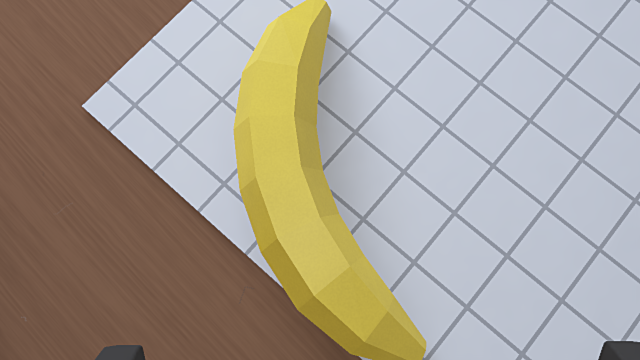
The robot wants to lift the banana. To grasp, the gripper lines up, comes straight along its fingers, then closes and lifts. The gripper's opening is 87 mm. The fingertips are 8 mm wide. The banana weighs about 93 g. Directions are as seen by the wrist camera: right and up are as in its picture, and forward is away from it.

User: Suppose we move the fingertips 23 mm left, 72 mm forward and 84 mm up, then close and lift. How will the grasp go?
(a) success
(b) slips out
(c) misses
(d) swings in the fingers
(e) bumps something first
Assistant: c

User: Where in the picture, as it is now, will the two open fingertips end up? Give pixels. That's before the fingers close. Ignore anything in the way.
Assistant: [152, 30] and [411, 28]

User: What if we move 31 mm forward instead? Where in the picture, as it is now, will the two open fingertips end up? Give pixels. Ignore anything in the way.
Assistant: [188, 313] and [531, 310]
